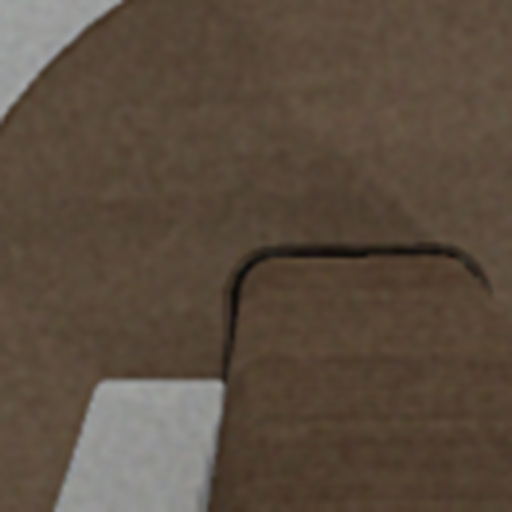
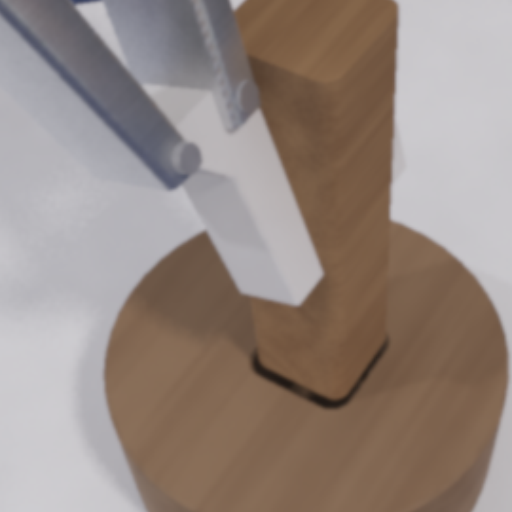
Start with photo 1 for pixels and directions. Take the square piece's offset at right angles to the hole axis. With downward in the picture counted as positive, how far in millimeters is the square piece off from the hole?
-0.9 mm
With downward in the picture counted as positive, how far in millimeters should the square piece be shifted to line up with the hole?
+0.9 mm
